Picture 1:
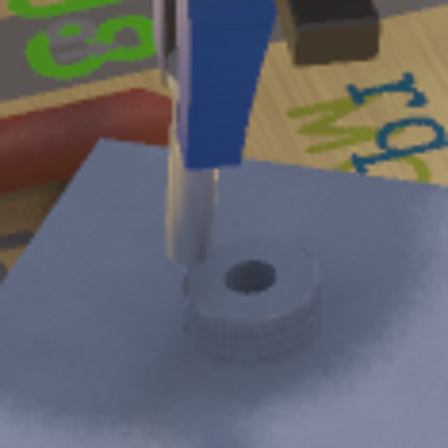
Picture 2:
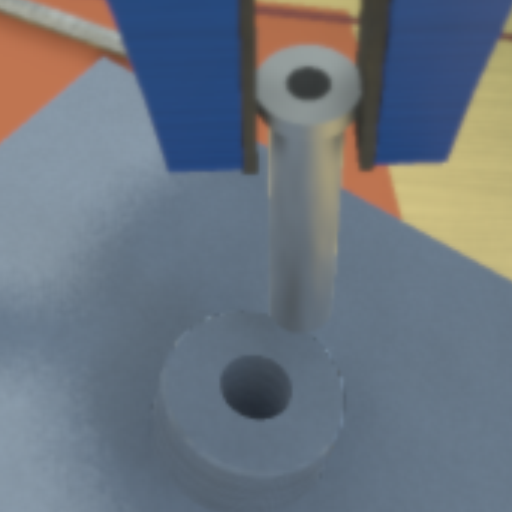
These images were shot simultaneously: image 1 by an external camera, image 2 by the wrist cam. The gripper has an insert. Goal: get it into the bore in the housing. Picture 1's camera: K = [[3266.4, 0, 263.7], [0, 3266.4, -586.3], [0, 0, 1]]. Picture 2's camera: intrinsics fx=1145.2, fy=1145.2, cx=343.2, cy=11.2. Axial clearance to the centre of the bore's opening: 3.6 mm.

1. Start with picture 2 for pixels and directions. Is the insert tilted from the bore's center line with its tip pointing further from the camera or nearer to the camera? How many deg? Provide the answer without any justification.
further, 10°
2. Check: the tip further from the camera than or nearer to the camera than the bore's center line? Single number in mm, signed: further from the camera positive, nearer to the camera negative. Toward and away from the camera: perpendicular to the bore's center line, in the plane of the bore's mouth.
8
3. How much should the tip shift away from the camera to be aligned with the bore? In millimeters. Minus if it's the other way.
-8
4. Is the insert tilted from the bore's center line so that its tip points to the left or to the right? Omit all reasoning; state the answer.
right
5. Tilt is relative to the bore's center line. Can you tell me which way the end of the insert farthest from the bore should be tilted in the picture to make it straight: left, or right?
Right
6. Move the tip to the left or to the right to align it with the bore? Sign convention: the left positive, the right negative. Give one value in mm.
1
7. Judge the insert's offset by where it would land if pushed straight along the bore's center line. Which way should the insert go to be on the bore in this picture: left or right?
left
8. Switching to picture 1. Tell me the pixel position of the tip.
(188, 247)
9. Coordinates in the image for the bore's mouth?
(250, 277)
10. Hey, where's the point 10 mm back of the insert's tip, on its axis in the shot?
(191, 193)
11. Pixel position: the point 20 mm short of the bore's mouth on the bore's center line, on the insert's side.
(237, 149)
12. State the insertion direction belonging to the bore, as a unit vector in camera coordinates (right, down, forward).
[0.08, 0.93, 0.36]
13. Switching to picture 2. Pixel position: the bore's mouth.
(256, 386)
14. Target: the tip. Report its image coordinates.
(301, 304)
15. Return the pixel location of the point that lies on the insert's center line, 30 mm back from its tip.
(307, 109)
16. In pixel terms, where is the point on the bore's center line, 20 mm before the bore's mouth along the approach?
(305, 253)
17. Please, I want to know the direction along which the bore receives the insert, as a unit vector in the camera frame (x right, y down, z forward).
[-0.26, 0.77, 0.58]
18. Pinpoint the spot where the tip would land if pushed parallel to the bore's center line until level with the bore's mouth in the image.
(292, 326)
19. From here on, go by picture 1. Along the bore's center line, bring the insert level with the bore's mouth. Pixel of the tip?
(190, 269)
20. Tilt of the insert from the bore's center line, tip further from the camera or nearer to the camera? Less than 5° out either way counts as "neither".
further
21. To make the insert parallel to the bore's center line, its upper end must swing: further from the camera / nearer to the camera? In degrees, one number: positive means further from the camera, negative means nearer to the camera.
12
